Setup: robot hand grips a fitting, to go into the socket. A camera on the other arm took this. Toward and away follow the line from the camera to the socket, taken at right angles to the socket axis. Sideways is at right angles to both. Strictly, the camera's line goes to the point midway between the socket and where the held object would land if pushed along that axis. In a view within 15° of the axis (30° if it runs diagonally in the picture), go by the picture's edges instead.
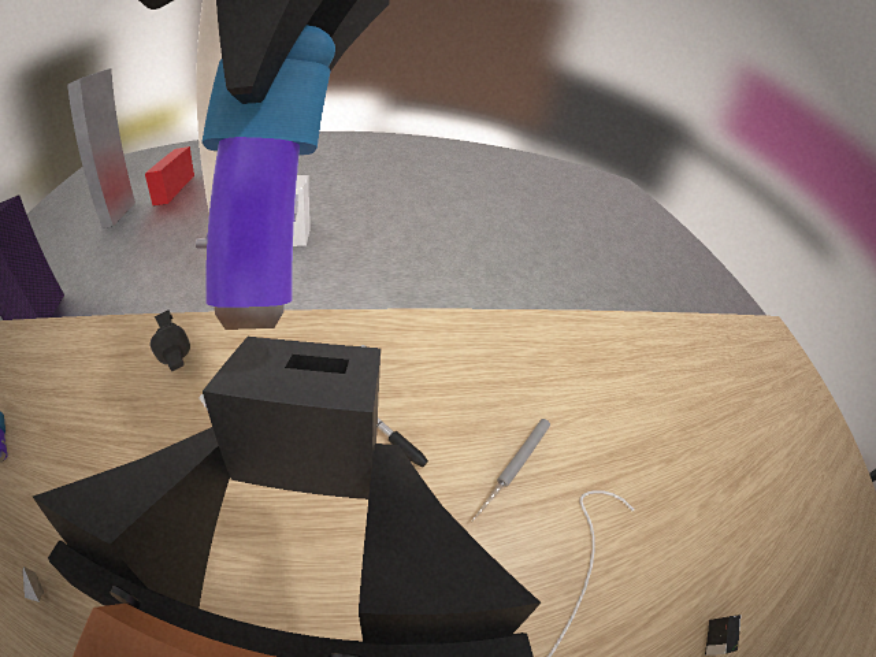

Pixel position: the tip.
x=250, y=325

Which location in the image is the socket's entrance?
x=317, y=363

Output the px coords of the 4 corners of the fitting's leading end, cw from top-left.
x=227, y=323, x=273, y=322, x=274, y=328, x=225, y=330

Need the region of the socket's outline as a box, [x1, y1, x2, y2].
[284, 354, 349, 373]

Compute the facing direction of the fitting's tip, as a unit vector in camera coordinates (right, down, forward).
[-0.11, 0.96, 0.26]

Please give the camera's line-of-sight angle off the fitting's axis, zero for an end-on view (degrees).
74°

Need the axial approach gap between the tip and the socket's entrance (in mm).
12 mm

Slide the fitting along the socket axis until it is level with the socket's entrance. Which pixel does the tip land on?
x=256, y=376

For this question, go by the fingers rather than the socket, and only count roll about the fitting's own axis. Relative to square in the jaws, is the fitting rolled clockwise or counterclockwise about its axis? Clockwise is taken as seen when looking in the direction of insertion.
counterclockwise

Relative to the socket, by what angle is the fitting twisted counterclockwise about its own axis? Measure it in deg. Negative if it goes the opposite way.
23

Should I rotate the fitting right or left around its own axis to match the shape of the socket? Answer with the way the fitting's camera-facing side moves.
left

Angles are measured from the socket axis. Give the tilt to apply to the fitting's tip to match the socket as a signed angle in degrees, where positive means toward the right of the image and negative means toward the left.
+3°

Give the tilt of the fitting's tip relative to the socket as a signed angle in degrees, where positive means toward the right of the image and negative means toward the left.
-3°

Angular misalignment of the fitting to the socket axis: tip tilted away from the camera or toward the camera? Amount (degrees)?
toward, 8°

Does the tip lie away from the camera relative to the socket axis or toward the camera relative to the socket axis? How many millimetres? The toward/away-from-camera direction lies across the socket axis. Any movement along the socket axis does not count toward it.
toward, 3 mm

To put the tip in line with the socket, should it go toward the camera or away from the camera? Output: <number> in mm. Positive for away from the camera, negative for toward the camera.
3

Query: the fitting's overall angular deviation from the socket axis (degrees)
9°
